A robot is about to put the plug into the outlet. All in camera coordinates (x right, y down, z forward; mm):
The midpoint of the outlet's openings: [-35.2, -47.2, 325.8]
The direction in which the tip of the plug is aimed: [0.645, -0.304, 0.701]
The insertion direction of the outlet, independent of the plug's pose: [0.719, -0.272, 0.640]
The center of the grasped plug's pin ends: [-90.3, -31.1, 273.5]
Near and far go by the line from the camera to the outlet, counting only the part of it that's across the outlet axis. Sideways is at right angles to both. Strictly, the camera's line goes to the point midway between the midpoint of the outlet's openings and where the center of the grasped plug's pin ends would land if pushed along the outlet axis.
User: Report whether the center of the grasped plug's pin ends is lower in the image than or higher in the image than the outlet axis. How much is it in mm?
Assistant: higher, 5 mm

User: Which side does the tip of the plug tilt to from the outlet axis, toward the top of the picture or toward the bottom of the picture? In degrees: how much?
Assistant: up, 2°

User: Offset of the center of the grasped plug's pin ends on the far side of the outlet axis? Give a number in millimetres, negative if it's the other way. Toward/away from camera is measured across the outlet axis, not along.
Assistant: -2

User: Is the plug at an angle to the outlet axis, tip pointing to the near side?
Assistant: no
